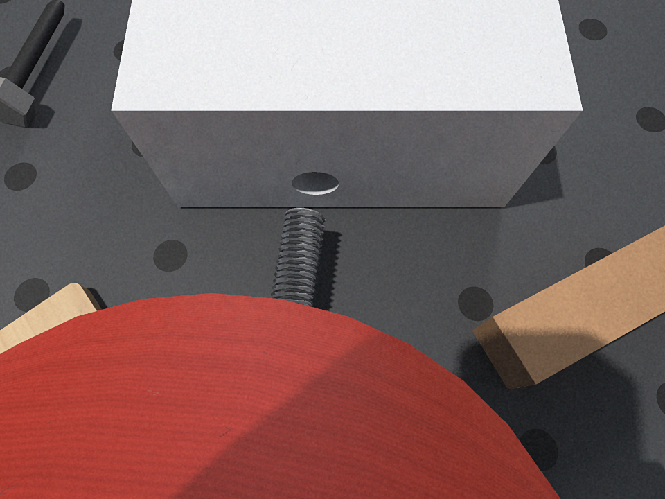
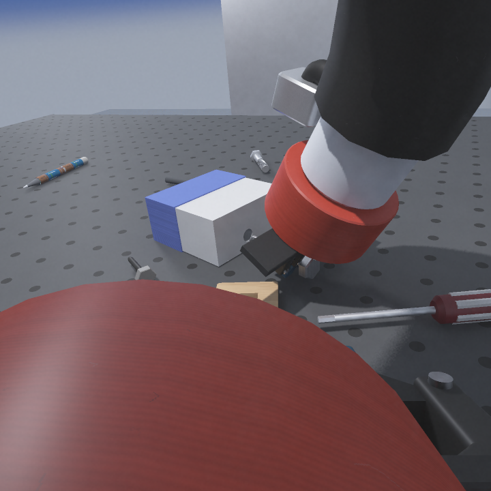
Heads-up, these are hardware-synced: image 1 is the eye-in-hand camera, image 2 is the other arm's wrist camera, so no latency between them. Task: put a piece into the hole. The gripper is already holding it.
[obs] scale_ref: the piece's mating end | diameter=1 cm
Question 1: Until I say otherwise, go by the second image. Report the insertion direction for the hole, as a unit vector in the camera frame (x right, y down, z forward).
[-0.73, -0.27, 0.63]
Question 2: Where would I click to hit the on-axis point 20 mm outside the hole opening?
(265, 241)
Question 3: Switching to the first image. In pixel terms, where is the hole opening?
(315, 183)
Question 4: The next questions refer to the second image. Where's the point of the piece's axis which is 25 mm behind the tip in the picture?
(273, 250)
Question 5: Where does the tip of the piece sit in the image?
(252, 240)
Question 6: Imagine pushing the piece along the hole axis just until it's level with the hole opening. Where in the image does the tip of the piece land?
(246, 238)
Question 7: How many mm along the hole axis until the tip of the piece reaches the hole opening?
8 mm
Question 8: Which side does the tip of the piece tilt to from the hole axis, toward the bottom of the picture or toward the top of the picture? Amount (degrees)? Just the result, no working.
4° up
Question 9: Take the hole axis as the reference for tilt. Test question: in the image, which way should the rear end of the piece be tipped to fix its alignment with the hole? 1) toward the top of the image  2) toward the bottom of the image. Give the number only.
1
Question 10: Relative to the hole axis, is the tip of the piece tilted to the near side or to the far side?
far side
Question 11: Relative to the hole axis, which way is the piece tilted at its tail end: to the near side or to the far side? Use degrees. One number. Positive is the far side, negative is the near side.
-6
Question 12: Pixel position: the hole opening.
(248, 235)
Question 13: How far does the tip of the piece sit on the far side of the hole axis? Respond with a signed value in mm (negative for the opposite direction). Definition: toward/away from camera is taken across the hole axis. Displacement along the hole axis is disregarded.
-1
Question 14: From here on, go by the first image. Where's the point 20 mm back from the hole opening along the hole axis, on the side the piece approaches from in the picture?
(314, 262)
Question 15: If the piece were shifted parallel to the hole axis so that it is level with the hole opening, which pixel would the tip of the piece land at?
(305, 188)
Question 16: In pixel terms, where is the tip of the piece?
(305, 216)
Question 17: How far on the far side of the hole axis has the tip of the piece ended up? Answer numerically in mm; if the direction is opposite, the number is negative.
+2
